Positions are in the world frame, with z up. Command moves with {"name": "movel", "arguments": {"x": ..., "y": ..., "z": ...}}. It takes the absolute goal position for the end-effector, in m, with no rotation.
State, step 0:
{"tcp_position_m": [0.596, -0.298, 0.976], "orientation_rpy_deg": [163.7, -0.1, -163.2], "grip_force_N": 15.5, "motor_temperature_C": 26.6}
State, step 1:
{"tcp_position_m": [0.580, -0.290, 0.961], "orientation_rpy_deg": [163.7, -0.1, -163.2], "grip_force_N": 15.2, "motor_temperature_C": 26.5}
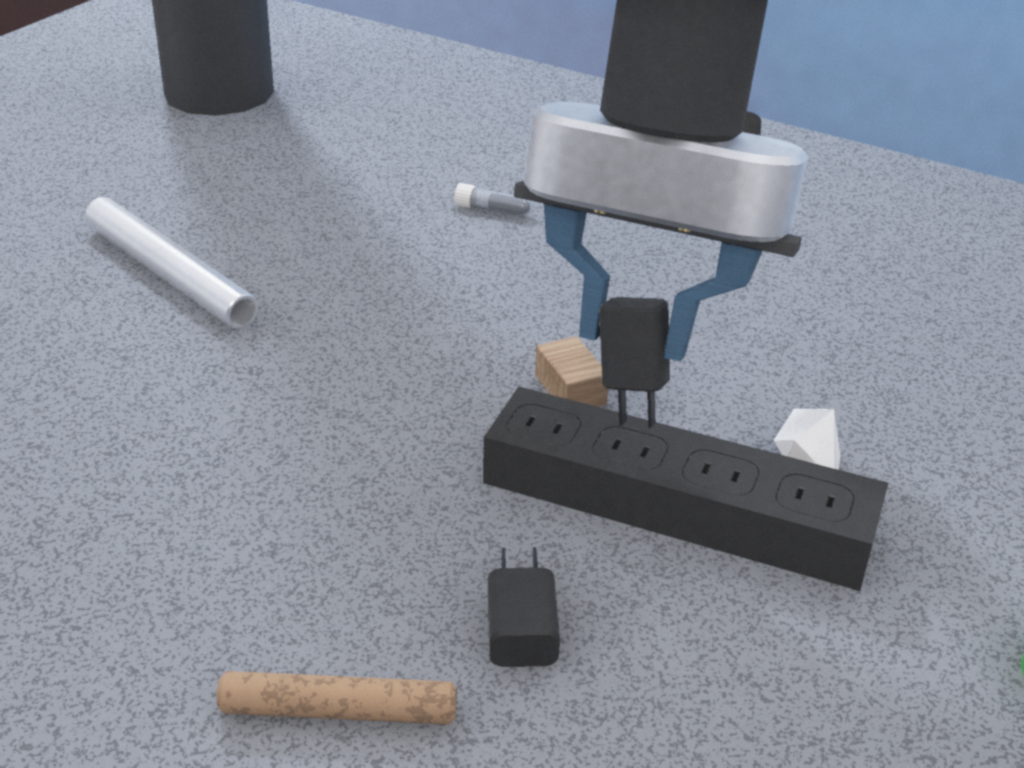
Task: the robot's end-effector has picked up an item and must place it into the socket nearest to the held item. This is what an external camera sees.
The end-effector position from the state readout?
[0.580, -0.290, 0.961]
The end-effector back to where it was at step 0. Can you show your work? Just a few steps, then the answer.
Now at [0.580, -0.290, 0.961]
Move by [0.016, -0.008, 0.015]
x: 0.580 + 0.016 = 0.596
y: -0.290 - 0.008 = -0.298
z: 0.961 + 0.015 = 0.976
So: {"name": "movel", "arguments": {"x": 0.596, "y": -0.298, "z": 0.976}}
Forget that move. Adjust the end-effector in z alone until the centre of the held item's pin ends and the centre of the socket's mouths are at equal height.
{"name": "movel", "arguments": {"x": 0.580, "y": -0.290, "z": 0.946}}
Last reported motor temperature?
26.5 C
